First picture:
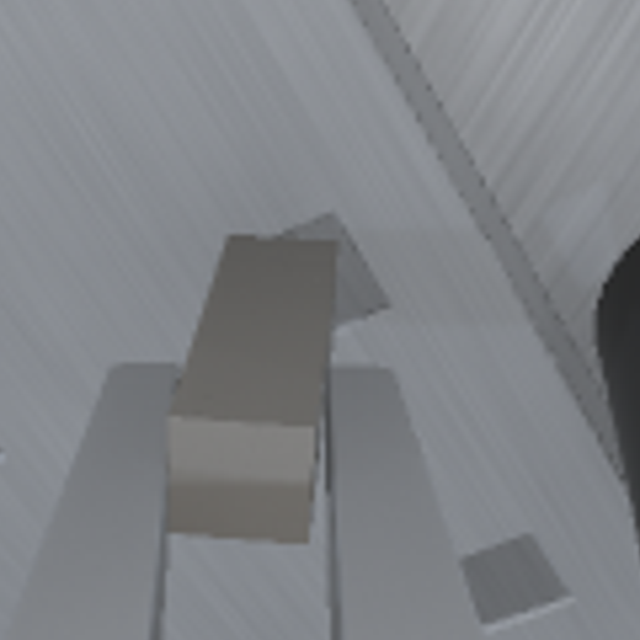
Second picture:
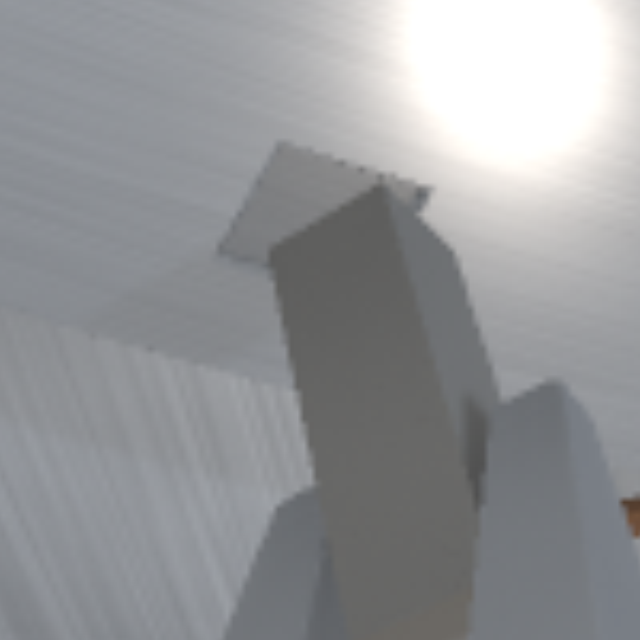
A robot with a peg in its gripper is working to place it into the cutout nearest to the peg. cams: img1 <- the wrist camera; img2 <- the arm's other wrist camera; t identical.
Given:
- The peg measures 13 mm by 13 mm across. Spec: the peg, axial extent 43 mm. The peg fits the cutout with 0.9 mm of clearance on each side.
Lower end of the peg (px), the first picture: (281, 287)
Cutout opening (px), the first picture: (306, 287)
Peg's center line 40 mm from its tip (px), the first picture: (242, 465)
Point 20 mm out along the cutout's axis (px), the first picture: (295, 384)
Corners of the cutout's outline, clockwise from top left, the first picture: (223, 264), (332, 217), (388, 309), (281, 354)
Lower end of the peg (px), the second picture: (362, 250)
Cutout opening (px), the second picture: (321, 227)
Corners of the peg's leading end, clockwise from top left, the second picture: (267, 249), (382, 181), (454, 251), (343, 315)
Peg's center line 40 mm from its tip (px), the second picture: (457, 606)
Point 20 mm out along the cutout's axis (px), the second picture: (340, 373)
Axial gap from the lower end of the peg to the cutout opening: 4 mm
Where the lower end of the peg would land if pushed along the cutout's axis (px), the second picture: (358, 226)
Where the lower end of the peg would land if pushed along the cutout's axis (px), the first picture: (283, 271)
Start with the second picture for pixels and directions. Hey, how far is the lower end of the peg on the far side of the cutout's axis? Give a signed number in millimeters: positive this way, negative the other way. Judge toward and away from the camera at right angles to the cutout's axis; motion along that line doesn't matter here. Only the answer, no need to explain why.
1
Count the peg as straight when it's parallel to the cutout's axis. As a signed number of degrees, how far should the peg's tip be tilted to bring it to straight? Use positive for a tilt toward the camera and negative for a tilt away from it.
-6.0°
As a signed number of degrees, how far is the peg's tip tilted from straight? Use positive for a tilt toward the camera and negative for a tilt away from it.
+6.0°
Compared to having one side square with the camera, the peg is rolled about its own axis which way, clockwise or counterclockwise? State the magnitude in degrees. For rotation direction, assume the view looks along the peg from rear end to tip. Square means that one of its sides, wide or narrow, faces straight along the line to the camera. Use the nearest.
Counterclockwise, 23.4°
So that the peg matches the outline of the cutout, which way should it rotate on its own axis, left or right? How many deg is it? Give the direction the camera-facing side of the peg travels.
Left, 30.3°
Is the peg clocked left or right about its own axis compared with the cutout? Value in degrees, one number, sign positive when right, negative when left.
30.3
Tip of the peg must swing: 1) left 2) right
2
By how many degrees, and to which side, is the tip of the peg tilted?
4.3° to the left
